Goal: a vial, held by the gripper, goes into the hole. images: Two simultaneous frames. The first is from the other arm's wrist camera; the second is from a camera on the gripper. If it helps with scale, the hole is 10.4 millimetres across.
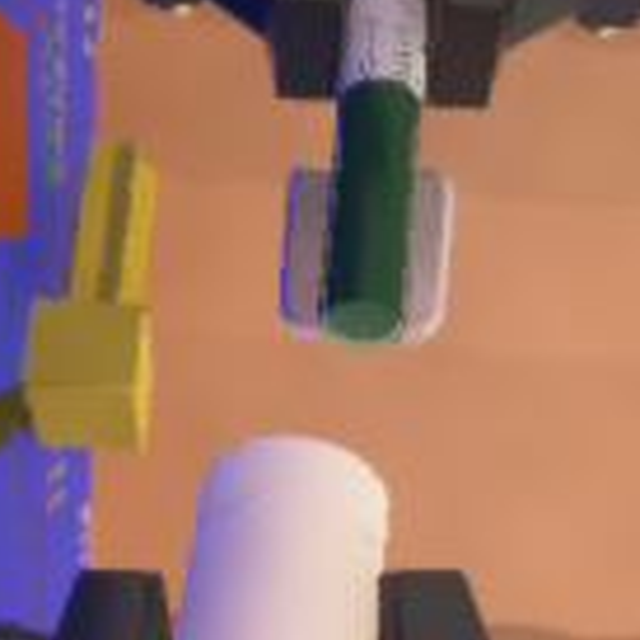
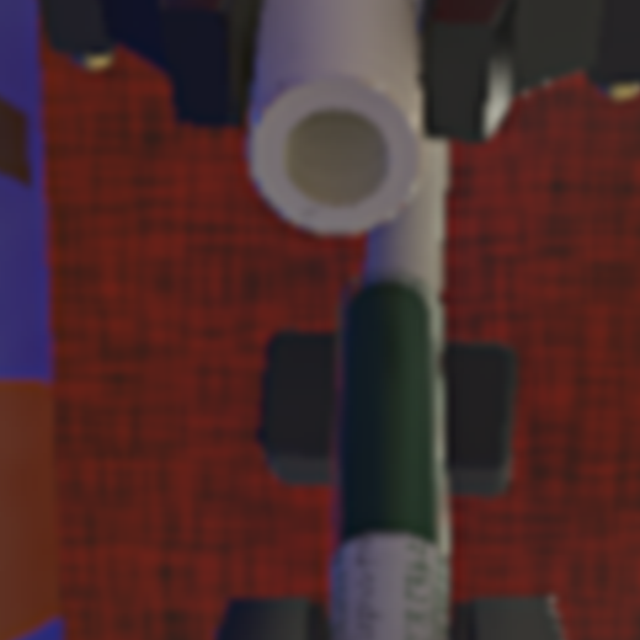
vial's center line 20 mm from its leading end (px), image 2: (388, 489)
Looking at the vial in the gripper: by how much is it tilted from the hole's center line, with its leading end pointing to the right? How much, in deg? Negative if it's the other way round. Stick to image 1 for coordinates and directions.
1
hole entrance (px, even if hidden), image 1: (294, 496)
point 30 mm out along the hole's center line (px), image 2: (332, 355)
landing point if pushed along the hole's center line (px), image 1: (346, 488)
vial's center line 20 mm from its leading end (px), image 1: (375, 166)
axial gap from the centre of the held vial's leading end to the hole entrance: 20.3 mm
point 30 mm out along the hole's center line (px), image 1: (322, 270)
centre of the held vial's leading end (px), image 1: (362, 327)
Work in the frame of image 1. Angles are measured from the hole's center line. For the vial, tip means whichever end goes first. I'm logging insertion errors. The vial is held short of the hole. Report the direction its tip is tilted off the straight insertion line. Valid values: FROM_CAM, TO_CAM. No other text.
FROM_CAM
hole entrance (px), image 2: (336, 158)
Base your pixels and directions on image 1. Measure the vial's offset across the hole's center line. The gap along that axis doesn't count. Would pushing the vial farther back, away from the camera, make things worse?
No
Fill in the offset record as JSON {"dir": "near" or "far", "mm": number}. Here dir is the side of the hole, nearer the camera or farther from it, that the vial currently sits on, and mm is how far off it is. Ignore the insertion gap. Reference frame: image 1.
{"dir": "near", "mm": 2.0}
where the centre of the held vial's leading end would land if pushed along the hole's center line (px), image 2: (385, 175)
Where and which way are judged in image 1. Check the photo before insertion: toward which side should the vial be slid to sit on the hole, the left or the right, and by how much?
The left, 4.6 mm
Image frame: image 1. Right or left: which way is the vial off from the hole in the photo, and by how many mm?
Right, 4.6 mm
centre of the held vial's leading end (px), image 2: (388, 302)
